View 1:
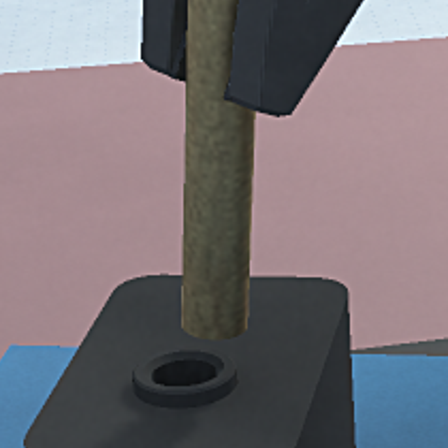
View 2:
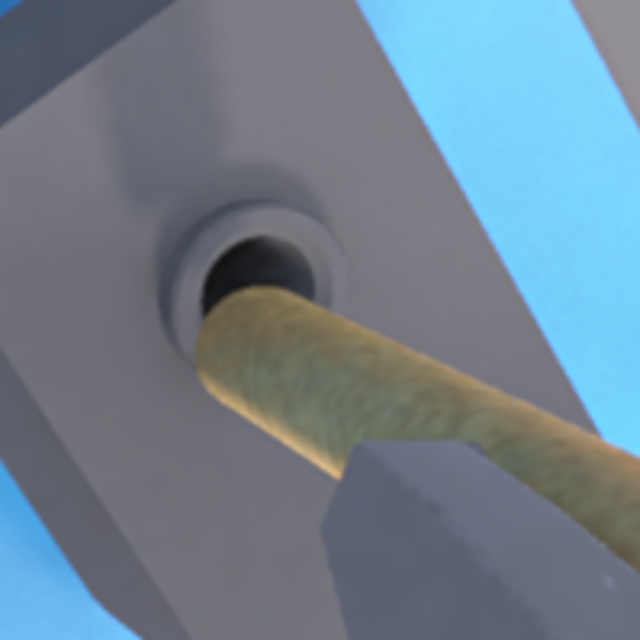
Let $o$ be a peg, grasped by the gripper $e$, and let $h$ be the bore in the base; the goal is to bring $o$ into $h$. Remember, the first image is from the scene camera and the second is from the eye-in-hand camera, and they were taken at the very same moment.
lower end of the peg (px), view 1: (214, 324)
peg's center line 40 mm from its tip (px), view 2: (586, 533)

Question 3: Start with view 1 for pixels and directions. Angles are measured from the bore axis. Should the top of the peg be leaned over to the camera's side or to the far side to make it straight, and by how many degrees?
To the far side, 3 degrees.
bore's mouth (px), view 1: (183, 368)
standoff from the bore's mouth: 7.5 mm
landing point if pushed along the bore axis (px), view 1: (218, 371)
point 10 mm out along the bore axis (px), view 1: (178, 306)

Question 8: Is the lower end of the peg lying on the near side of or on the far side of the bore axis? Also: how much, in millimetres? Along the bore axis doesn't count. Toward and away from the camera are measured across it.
near side, 1.9 mm

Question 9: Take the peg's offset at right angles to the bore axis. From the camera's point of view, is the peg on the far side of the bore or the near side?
The near side

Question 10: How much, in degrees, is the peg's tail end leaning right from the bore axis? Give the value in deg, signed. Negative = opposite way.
5
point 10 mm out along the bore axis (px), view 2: (336, 320)
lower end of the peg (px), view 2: (257, 348)
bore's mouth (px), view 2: (264, 297)

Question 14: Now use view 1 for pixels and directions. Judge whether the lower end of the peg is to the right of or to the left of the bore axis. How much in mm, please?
right, 4.9 mm

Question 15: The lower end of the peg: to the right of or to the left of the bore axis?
right
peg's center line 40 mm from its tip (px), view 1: (222, 60)
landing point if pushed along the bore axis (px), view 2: (207, 328)

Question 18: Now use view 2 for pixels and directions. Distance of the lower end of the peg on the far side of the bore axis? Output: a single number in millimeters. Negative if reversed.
-3.5

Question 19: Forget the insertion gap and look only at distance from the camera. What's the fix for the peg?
Move it away from the camera.

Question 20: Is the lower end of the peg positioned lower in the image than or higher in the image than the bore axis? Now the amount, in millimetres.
lower, 3.9 mm

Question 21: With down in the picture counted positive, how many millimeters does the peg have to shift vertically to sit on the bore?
-3.9 mm
